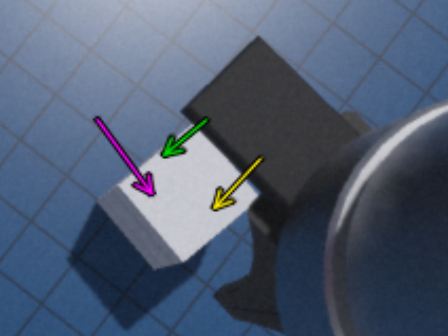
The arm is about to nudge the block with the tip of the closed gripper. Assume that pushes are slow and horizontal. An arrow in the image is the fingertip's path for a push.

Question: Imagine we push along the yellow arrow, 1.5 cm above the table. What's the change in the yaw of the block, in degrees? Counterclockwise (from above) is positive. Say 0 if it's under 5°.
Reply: -11
